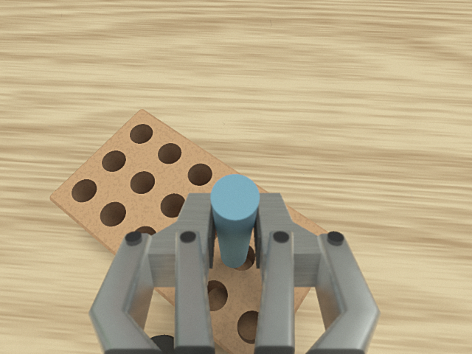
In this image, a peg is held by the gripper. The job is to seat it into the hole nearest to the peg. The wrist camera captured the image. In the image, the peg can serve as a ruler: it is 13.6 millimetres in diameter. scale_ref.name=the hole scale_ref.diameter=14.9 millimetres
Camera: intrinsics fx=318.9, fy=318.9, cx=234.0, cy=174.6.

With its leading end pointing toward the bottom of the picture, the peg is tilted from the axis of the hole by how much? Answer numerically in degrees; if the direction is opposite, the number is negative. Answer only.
0
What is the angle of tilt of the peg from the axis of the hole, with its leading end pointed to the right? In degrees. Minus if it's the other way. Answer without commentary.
-2
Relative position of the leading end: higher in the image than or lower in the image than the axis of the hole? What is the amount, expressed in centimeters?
Higher, 0.02 cm
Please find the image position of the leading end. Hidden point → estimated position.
(233, 254)
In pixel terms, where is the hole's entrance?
(241, 256)
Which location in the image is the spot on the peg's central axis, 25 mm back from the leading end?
(233, 244)
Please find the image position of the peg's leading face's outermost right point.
(246, 254)
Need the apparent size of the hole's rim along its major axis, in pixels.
28 px
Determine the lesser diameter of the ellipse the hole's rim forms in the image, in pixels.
28 px
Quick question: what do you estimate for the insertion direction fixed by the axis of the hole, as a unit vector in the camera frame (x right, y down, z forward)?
[0.02, 0.42, 0.91]
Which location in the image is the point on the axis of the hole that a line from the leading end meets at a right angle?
(241, 255)
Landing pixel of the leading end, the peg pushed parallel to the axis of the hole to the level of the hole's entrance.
(233, 256)
